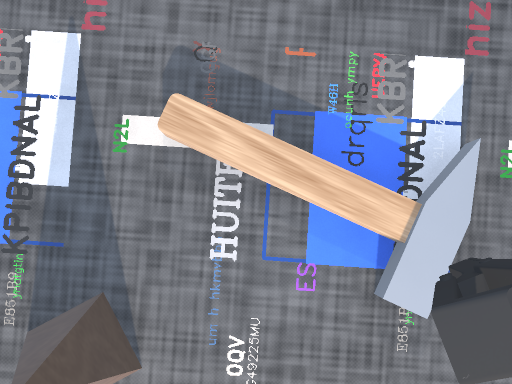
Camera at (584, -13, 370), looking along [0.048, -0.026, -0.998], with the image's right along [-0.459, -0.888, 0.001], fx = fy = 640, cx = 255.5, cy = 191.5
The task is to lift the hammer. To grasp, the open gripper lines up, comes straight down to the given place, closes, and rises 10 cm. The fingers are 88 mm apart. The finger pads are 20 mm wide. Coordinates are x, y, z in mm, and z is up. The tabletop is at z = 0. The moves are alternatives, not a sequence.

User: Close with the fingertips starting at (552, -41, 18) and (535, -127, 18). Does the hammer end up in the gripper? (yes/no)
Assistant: yes

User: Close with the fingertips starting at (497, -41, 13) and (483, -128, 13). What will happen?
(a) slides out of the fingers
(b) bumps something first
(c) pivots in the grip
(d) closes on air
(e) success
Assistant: a

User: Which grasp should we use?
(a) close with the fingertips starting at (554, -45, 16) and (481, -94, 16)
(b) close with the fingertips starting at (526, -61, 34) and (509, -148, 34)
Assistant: (a)

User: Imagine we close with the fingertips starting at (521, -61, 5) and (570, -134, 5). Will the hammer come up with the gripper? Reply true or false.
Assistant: false

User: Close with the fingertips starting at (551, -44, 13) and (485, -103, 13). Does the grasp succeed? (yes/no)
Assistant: yes

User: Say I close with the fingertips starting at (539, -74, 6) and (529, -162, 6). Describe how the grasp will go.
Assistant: A finger hits the hammer on the way in.

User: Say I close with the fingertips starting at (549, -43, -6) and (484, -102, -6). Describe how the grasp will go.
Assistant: A finger hits the table on the way in.
